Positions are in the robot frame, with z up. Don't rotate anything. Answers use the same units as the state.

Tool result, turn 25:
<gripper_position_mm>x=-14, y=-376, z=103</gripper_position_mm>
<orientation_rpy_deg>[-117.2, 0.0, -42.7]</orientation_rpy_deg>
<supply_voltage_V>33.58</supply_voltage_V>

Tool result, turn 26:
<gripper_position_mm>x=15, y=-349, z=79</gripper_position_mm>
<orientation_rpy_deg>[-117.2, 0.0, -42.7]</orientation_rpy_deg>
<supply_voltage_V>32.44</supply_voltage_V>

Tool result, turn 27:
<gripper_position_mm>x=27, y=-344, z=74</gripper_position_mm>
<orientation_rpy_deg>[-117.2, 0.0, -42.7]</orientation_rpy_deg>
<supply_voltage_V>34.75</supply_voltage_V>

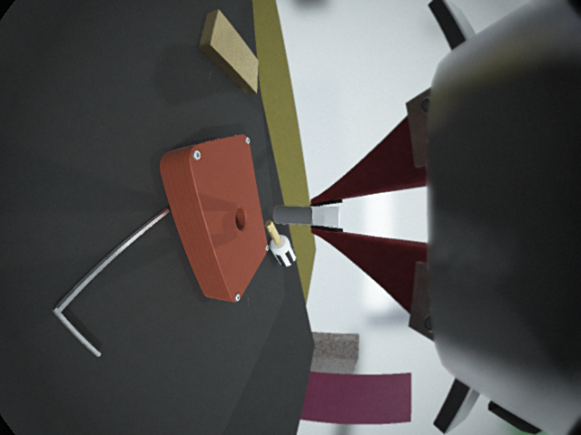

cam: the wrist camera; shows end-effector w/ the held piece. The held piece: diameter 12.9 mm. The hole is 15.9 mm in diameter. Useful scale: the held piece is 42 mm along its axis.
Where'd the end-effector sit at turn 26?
x=15, y=-349, z=79

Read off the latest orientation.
[-117.2, 0.0, -42.7]

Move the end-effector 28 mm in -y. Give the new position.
x=27, y=-372, z=74
